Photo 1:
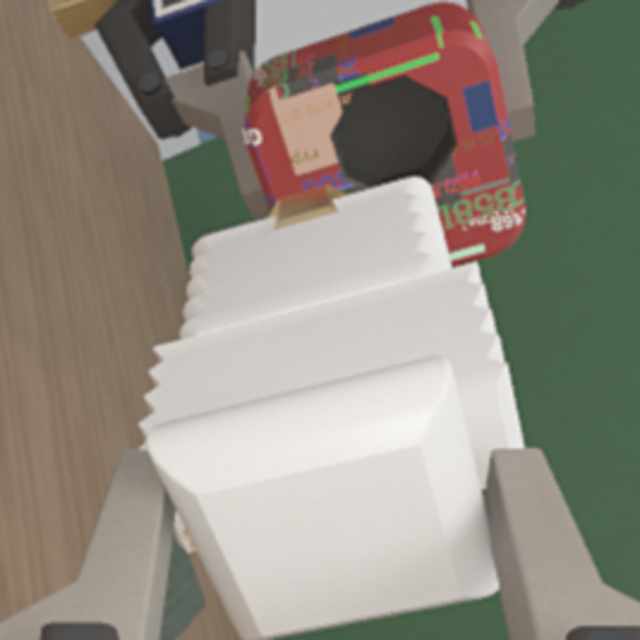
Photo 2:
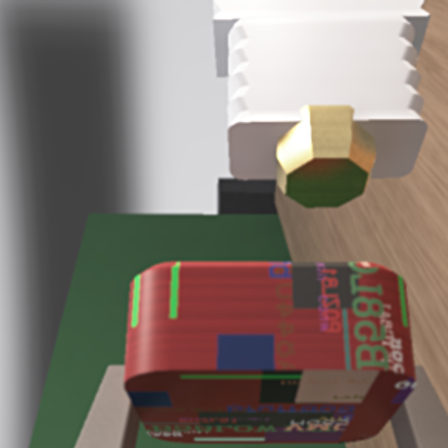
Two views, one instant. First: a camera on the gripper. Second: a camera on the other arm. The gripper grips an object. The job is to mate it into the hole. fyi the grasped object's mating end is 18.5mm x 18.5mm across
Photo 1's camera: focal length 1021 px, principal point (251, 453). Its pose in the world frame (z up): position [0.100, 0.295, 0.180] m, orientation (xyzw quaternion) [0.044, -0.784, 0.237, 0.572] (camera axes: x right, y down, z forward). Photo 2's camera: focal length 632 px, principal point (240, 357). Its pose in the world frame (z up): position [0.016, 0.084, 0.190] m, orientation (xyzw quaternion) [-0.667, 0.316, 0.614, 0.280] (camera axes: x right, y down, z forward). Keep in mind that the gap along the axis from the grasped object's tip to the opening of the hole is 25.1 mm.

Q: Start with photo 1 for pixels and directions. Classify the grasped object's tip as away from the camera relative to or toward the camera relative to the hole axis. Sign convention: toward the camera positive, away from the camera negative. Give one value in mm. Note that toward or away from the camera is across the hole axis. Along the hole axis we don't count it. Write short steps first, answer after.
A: Photo 1: leading end at (318, 234), hole at (393, 139)
Photo 2: leading end at (326, 184), hole at (250, 298)
Let g be the gap along the axis, d the offset away from photo 1's camera, and s the offset to the right in photo 1
s ≈ -14.5 mm
In photo 1 it looks 11.4 mm out along the axis: 0.38 g + 0.92 d + 0.09 s = 11.4
In photo 2 it looks 21.8 mm out along the axis: 0.89 g - 0.45 d - 0.06 s = 21.8
Solving: g = 25.2 mm, d = 3.4 mm
So: -3.4
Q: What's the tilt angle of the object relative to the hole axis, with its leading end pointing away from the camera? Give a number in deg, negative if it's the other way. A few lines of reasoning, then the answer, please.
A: Leading end at (318, 234)
50 mm back along its center line: (328, 420)
If it were straight, that would be at (328, 420)
The difference has a component of 0.0 px away from the camera
At about 6.46 px/mm, that's 0.0 / 6.46 = 0.0 mm
Its rear end leans asin(0.0 / 50) = 0° that way
So: 0
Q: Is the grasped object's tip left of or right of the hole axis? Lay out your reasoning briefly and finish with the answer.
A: Leading end at (318, 234), hole at (393, 139)
Gap along the axis ≈ 25.1 mm
Pushed straight in, it lands at (315, 170)
Its miss has a component of 81.6 px left
Scale that way ≈ 5.64 px/mm
Offset = 81.6 / 5.64 = 14.5 mm
So: left
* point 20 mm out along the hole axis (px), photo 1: (403, 187)
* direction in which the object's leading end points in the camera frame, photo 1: [0.03, -0.63, 0.78]
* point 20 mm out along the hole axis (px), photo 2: (249, 203)
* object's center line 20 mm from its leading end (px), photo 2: (321, 102)
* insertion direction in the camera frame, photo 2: [0.00, 0.93, -0.37]
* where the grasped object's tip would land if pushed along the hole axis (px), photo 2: (332, 301)
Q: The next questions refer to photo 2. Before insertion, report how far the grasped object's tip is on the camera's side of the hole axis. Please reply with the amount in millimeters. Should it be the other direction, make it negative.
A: -2.5
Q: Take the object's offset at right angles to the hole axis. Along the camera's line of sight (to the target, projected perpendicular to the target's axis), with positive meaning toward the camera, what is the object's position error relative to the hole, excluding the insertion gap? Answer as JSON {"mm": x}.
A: {"mm": -2.5}
